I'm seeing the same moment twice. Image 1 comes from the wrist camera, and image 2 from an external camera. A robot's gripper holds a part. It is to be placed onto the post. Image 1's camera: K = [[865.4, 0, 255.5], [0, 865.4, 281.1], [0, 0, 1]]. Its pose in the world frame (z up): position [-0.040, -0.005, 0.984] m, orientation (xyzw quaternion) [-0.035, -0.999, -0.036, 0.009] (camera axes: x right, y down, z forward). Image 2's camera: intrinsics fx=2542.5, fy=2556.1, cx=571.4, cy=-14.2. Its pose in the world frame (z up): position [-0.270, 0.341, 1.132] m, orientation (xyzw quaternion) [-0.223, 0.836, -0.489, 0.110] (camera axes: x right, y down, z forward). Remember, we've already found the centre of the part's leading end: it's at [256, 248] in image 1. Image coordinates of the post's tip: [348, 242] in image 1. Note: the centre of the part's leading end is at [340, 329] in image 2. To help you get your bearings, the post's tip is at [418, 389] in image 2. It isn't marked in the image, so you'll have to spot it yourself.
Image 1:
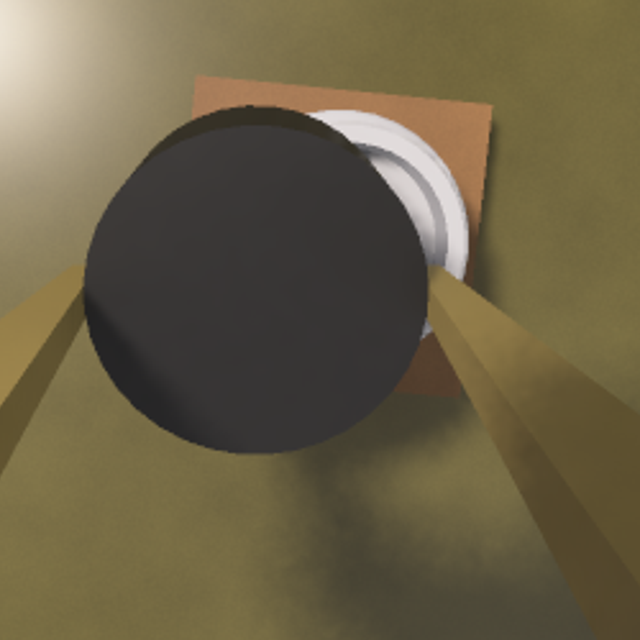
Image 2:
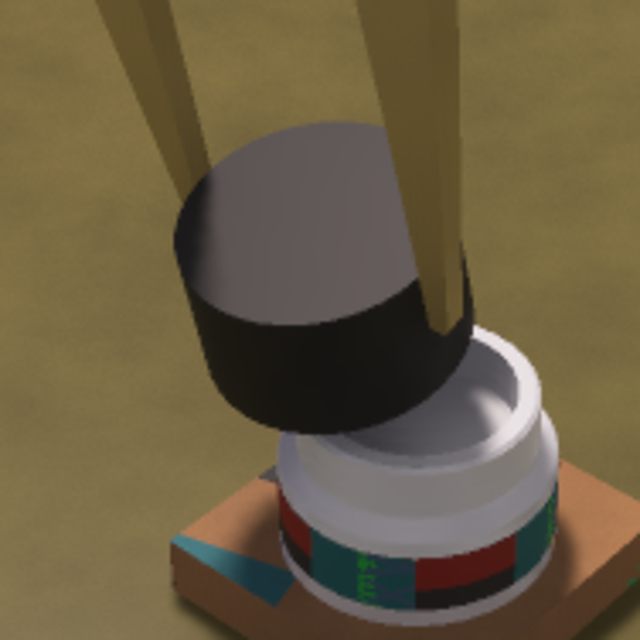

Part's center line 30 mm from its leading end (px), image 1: [256, 296]
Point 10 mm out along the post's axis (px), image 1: [355, 244]
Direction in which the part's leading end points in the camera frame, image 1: [0.00, -0.29, 0.96]
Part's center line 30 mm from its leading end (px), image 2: [315, 224]
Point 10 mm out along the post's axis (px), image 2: [419, 349]
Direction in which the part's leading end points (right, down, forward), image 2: [0.10, 0.76, 0.64]
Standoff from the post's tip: 7 mm
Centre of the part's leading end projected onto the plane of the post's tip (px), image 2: [340, 358]
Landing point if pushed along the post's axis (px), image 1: [255, 247]
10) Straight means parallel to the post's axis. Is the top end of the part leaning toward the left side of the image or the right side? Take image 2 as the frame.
Left side
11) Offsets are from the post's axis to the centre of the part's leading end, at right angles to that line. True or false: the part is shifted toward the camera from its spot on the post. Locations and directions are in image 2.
False
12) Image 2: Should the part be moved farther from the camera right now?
No
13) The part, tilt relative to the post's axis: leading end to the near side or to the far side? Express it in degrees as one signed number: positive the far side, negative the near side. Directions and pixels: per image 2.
10
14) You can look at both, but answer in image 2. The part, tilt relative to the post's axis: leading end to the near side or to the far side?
Far side
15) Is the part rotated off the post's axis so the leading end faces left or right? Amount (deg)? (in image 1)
Right, 1 degree
